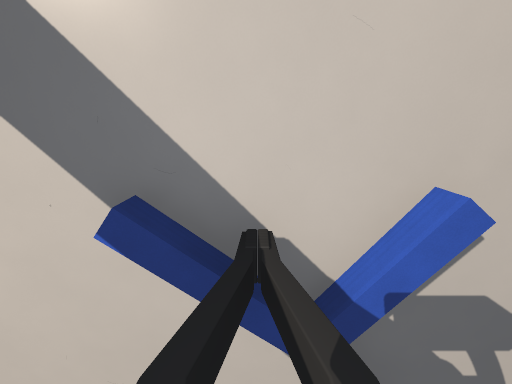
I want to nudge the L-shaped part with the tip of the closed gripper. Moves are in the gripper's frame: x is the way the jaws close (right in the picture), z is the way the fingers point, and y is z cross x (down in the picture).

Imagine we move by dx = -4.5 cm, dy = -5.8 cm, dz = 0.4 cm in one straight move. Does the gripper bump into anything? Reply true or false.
false
